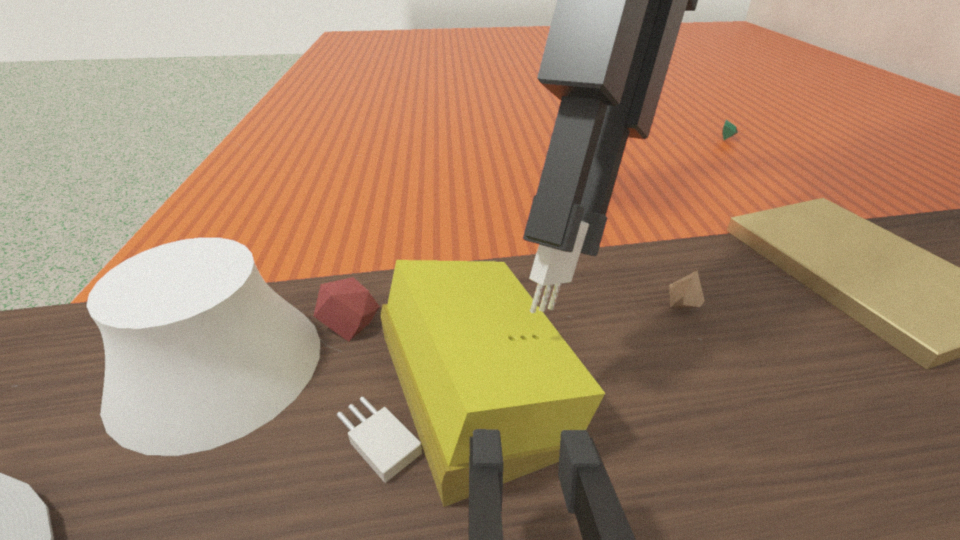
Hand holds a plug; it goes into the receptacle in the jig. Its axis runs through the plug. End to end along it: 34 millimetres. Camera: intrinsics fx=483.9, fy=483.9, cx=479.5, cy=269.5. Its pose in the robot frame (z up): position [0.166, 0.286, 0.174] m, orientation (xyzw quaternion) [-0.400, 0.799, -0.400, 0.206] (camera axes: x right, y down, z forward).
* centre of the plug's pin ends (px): (541, 310)
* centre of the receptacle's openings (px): (524, 337)
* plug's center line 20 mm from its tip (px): (557, 258)
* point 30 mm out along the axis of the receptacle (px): (551, 268)
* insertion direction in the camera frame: [-0.25, 0.84, 0.49]
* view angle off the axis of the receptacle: 55.2 deg
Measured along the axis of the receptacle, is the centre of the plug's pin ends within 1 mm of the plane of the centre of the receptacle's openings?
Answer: no
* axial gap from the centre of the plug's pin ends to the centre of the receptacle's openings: 10.8 mm
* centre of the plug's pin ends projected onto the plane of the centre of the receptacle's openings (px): (532, 333)
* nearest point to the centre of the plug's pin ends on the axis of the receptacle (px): (533, 313)
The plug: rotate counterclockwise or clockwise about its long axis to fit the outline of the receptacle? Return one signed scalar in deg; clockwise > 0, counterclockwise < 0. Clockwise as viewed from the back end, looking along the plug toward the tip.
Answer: 16.7
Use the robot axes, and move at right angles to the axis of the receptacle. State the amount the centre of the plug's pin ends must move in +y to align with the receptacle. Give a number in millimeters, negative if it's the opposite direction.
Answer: 4.8
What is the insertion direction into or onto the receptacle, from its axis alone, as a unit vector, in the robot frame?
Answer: [0.07, 0.28, -0.96]
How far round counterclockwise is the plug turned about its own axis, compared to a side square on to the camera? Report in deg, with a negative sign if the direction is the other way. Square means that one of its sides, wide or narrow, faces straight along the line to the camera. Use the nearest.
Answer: -34.6
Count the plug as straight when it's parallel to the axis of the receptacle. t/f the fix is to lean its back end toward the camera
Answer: true
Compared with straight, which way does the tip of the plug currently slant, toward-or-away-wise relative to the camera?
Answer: Toward the camera
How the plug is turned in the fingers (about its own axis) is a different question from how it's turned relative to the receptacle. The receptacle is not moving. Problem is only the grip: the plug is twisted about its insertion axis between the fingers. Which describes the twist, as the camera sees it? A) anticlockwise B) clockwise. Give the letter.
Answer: B
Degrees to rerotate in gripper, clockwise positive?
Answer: -12.3°
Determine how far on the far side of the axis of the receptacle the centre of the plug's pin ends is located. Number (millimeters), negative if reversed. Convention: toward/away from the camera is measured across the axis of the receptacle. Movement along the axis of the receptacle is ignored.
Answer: 4.4
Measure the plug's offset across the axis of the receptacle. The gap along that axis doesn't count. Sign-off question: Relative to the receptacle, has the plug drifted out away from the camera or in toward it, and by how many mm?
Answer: Out away from the camera, 4.4 mm
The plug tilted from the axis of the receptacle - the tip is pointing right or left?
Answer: right
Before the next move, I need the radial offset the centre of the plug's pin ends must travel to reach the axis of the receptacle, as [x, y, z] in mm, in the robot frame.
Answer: [-0.7, 4.8, 1.3]
